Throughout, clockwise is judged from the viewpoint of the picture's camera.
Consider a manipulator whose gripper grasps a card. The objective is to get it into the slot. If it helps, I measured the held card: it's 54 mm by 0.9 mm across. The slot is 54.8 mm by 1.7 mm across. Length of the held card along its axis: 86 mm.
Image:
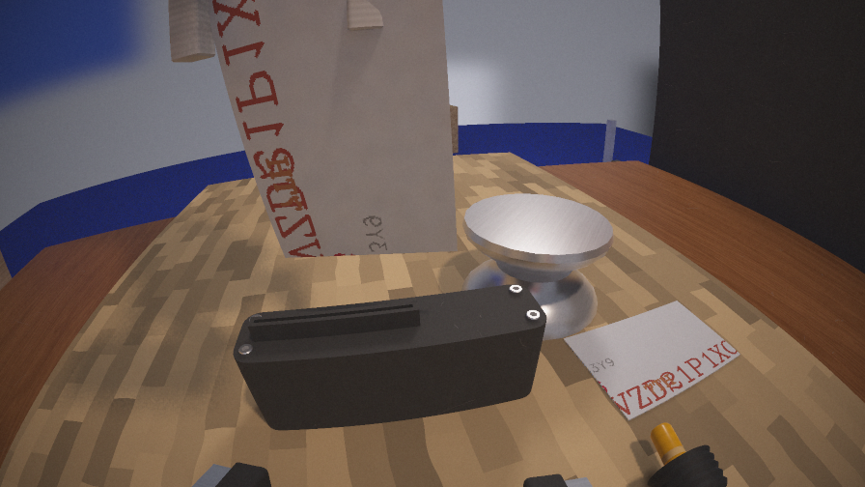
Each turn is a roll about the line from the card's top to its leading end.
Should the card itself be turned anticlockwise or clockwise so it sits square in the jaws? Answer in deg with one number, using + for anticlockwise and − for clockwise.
12

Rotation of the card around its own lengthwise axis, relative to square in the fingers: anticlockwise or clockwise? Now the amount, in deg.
Clockwise, 12°
